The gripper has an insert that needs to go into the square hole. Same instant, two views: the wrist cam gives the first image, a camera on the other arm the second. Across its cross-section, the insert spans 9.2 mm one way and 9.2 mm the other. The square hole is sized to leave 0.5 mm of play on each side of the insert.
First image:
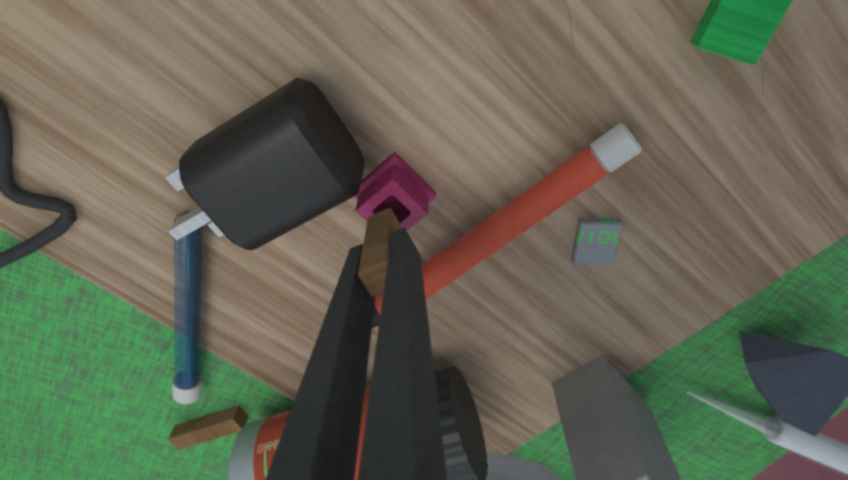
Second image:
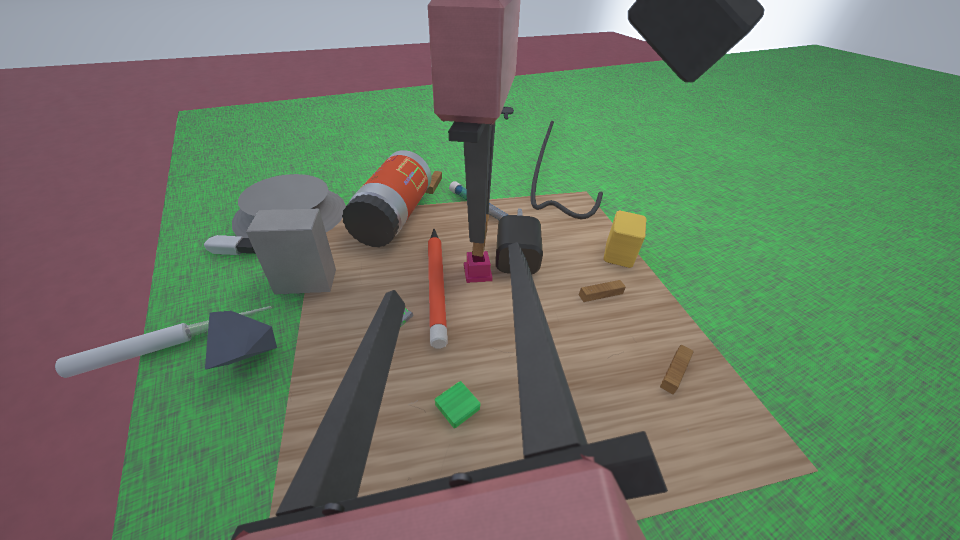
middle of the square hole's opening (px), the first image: (391, 212)
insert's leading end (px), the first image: (384, 223)
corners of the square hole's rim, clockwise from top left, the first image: (370, 211), (391, 193), (412, 213), (391, 230)
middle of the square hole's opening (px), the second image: (478, 258)
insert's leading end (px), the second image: (478, 252)
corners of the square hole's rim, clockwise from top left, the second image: (471, 254), (483, 253), (485, 261), (473, 262)
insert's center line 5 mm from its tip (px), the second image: (478, 247)
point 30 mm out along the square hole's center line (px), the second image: (480, 228)
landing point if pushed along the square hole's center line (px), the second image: (477, 255)
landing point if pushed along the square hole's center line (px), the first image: (385, 218)
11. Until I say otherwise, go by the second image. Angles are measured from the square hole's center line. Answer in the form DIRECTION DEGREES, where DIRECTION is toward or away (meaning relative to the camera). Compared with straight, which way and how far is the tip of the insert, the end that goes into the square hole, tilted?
away 3
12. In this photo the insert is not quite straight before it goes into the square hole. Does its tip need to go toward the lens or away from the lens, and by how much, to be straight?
Toward the lens, 3°
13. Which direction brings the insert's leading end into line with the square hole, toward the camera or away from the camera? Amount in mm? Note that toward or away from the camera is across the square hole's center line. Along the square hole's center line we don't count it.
toward, 3 mm
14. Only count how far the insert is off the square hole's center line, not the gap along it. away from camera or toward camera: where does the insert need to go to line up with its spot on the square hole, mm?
toward camera, 3 mm
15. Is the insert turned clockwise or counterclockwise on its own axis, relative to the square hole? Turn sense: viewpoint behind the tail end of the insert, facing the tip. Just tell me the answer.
clockwise
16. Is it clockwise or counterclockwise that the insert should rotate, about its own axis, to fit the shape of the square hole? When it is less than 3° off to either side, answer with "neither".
counterclockwise
